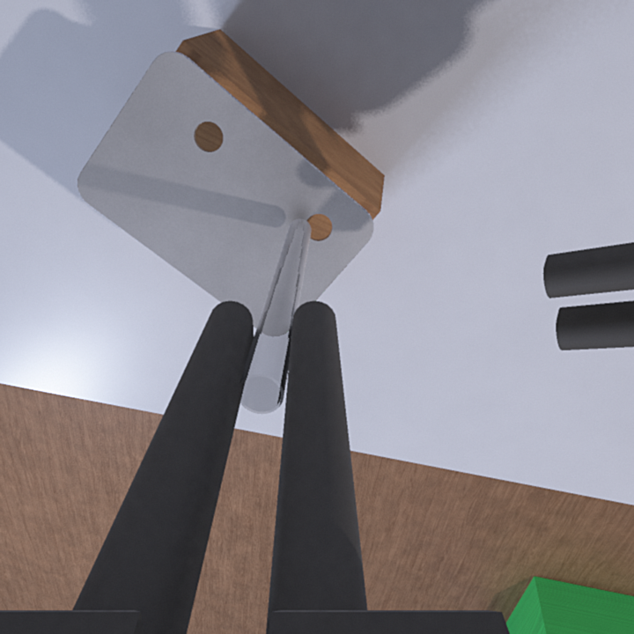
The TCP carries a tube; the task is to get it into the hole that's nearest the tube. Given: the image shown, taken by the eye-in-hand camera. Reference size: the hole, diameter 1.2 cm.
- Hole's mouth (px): [318, 227]
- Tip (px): [299, 230]
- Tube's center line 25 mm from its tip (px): [295, 248]
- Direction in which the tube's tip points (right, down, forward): [0.04, -0.41, 0.91]
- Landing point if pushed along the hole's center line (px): [300, 223]

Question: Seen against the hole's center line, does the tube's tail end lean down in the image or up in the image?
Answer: Down

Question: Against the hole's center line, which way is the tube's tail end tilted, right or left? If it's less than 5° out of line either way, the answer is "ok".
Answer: ok

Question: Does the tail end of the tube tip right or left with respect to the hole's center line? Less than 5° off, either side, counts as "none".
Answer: none

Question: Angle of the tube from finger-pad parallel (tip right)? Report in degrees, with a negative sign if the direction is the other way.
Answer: 2

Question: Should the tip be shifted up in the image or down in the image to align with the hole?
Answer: Down

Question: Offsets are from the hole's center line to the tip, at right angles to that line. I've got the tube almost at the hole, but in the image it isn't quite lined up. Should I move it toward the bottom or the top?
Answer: bottom
